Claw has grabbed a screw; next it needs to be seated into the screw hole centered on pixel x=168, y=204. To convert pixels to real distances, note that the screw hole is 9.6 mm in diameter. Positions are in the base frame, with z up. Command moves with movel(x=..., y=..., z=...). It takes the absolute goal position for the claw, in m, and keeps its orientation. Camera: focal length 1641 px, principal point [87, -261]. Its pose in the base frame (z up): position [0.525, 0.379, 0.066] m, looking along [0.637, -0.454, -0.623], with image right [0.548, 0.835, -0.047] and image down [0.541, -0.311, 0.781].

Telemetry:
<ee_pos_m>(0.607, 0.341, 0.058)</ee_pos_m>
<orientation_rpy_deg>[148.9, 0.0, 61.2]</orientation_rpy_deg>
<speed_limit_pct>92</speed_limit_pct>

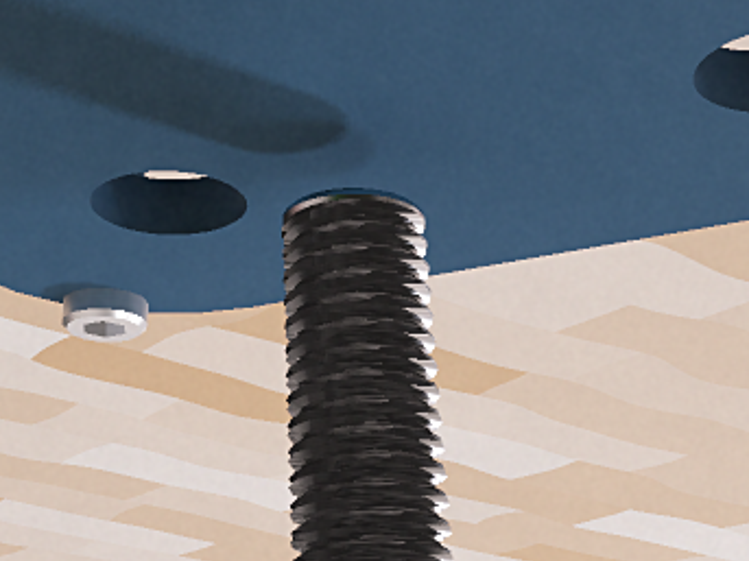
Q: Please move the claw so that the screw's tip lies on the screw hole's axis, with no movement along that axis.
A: movel(x=0.609, y=0.328, z=0.058)
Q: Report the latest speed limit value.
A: 92%
